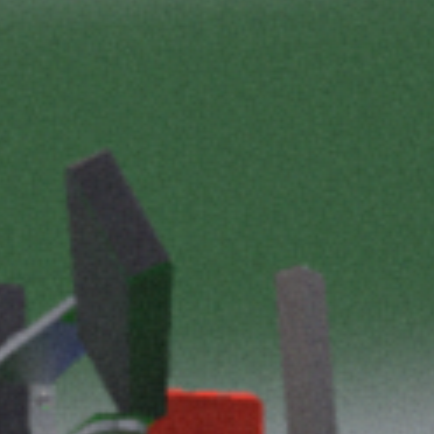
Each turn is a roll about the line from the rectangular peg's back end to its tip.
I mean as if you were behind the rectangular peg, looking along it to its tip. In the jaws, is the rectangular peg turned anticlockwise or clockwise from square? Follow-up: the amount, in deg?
24.1 deg clockwise
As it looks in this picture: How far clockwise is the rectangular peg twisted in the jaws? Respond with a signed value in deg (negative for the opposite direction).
-24.1
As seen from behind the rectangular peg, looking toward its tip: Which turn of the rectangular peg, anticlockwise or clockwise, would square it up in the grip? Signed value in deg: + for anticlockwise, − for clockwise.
+24.1
